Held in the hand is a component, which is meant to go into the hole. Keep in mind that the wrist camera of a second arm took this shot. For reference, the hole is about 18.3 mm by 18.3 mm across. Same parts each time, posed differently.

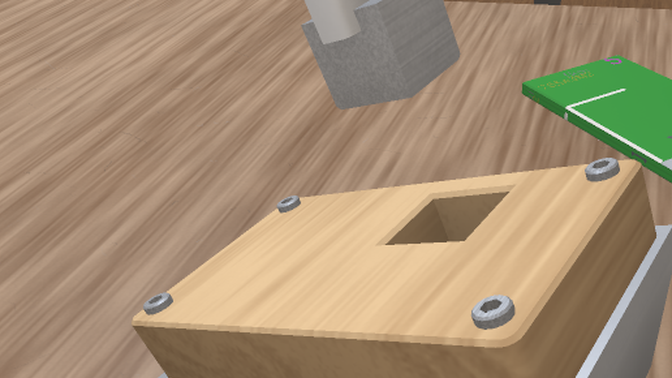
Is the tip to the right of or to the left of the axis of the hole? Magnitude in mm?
right, 1 mm

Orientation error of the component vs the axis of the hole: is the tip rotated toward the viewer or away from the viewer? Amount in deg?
away, 3 degrees
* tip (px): x=400, y=84
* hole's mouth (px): x=445, y=214
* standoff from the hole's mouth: 24 mm

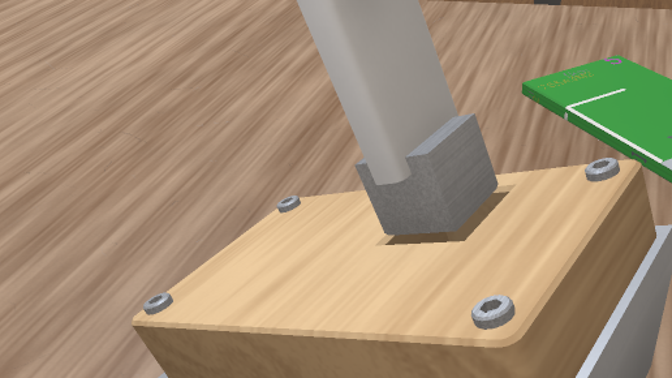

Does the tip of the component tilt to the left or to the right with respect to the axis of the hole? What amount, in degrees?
0 degrees

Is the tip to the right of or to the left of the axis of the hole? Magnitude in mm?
0 mm

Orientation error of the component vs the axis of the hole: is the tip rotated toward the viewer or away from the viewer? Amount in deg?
0 degrees
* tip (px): x=443, y=212
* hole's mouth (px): x=445, y=214
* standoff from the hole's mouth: 1 mm

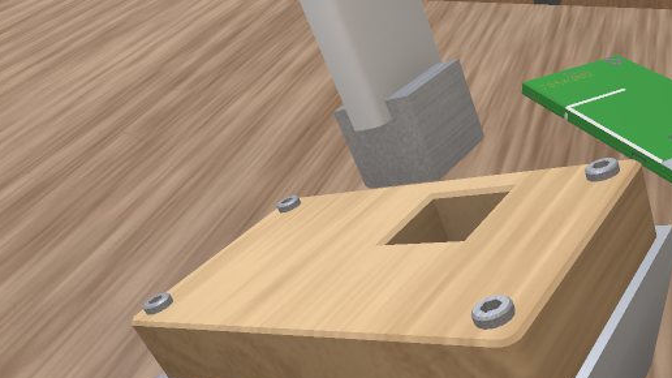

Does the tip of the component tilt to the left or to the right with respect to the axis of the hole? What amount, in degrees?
0 degrees

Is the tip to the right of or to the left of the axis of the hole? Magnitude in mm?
0 mm

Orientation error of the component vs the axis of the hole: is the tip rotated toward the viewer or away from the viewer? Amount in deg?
0 degrees
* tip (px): x=426, y=164
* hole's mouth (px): x=445, y=214
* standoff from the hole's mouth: 10 mm

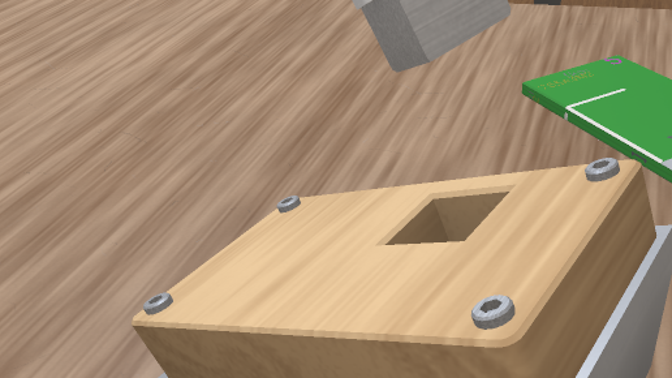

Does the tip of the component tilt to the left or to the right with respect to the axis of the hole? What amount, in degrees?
right, 7 degrees

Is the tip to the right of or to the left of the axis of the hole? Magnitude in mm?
right, 11 mm

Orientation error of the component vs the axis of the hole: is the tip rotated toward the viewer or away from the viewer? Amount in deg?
toward, 5 degrees
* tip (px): x=450, y=45
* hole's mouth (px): x=445, y=214
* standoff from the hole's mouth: 27 mm
